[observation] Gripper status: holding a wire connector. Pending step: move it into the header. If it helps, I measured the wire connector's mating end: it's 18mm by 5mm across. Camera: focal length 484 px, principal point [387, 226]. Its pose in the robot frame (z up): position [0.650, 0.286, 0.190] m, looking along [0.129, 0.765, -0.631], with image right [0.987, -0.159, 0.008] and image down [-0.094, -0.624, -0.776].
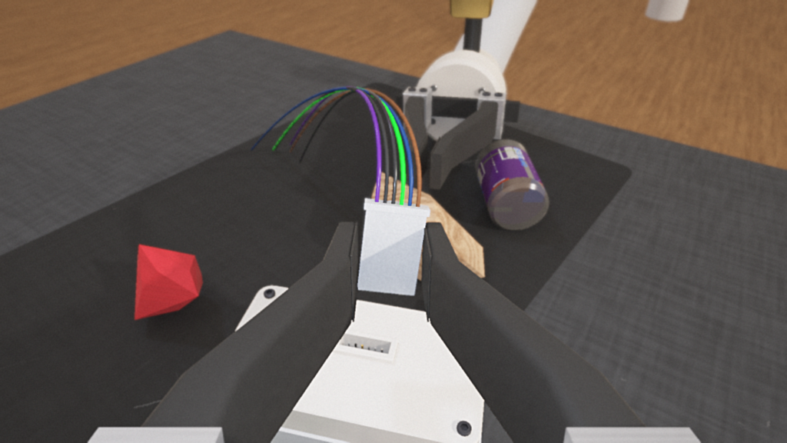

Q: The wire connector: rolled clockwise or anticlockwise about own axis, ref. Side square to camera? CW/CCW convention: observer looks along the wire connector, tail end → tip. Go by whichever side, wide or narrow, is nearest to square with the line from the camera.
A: Anticlockwise
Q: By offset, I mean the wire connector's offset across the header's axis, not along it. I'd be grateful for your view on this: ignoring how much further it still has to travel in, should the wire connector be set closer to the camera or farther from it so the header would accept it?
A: farther
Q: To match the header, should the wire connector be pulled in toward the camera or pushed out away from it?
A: Pushed out
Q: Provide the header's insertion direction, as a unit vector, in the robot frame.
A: [0.00, 0.00, -1.00]
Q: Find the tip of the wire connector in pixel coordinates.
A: [385, 289]
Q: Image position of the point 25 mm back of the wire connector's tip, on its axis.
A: [395, 214]
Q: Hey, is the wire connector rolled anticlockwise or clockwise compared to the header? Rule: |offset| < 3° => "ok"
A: Anticlockwise
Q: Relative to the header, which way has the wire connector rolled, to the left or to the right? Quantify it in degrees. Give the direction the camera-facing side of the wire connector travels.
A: Right, 12.6°
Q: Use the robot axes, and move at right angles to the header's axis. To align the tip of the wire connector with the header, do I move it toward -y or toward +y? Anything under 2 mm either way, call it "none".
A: +y
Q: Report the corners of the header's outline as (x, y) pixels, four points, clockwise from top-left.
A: [343, 332], [391, 341], [388, 354], [338, 344]
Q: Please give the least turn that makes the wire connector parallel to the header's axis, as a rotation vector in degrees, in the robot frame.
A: [20, -10, 0]
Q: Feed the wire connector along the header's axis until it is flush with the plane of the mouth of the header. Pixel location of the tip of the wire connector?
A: [385, 351]
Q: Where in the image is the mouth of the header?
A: [365, 343]
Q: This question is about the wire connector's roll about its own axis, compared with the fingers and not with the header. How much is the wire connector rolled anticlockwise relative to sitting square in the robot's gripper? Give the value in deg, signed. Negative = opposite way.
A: 1.5
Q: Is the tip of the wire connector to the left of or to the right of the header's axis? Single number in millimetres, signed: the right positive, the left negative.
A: 7.1
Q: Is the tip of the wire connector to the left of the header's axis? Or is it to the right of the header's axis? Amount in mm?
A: Right, 7.1 mm
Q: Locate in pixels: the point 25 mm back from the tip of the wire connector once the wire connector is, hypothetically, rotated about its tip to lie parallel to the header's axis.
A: [386, 228]
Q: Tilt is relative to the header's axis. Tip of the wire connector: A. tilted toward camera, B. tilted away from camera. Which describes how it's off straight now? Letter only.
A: A
